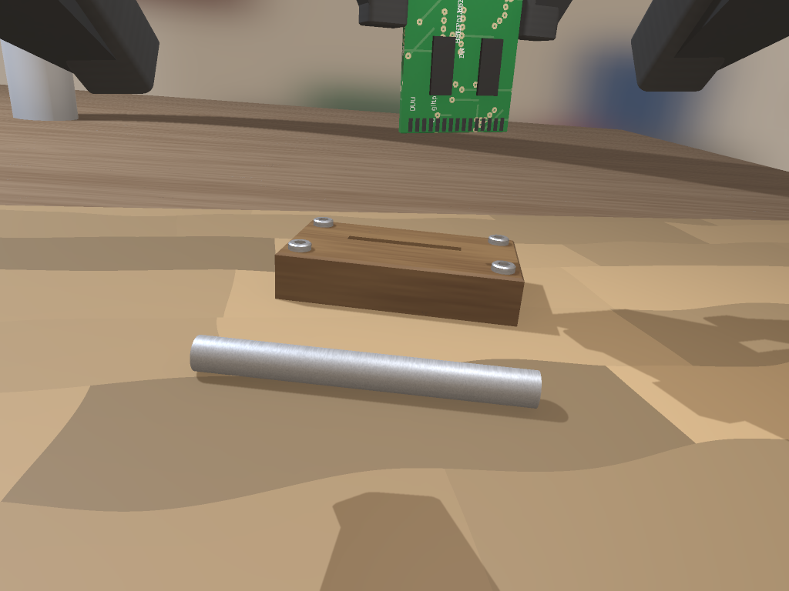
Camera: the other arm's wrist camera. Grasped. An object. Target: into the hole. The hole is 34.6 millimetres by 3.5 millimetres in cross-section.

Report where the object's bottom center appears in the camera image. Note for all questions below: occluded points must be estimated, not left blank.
(454, 132)
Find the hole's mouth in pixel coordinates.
(404, 243)
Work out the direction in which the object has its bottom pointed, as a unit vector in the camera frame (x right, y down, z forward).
[-0.04, 0.91, 0.42]
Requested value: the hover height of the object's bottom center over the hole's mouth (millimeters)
33.6 mm
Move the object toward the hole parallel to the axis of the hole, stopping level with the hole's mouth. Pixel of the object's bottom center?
(442, 246)
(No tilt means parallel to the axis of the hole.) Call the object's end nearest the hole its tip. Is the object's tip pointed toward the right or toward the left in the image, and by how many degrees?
Toward the right, 2°
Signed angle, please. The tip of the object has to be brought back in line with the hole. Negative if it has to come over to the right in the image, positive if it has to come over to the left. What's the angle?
2°
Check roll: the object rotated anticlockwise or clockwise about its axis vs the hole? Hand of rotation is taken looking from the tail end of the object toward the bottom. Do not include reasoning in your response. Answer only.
Anticlockwise
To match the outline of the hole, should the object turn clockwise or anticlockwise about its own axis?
Clockwise
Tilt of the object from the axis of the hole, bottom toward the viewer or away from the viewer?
Away
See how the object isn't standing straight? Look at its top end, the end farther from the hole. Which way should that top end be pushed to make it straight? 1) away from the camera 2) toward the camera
1
